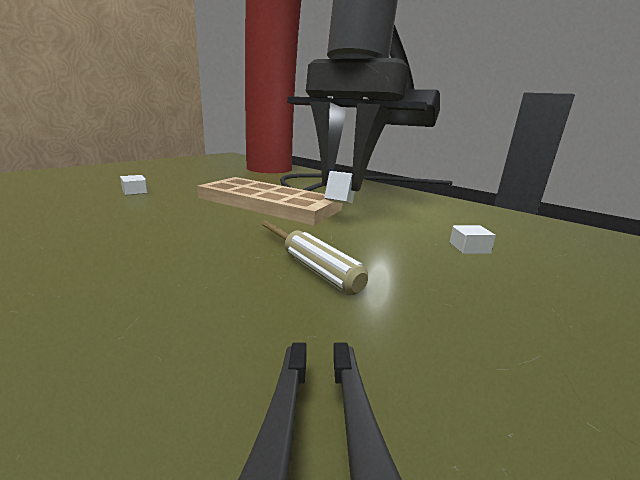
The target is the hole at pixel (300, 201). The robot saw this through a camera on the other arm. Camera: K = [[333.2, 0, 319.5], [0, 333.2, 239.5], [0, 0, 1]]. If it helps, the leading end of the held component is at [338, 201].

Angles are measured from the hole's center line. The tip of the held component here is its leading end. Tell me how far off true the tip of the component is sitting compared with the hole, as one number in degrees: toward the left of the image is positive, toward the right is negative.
8°

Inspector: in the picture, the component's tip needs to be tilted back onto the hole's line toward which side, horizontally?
Right

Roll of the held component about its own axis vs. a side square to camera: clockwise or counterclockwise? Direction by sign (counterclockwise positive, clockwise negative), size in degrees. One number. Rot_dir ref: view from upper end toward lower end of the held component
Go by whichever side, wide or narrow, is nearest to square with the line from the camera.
-23

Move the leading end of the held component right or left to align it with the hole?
left

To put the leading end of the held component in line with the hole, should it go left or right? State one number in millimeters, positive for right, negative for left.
-38

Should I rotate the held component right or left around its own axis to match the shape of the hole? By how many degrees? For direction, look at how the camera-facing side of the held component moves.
0 degrees

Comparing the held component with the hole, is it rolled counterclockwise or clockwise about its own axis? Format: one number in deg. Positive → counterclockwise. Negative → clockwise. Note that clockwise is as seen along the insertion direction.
0

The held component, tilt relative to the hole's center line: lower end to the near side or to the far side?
near side

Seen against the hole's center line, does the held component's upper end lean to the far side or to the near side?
far side

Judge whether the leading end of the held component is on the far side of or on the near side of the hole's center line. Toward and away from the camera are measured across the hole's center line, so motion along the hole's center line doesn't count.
near side
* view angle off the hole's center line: 74 degrees
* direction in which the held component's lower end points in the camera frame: [-0.20, 0.98, 0.03]
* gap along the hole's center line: 8 mm
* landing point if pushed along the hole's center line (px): [337, 209]
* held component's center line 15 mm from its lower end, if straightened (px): [339, 186]
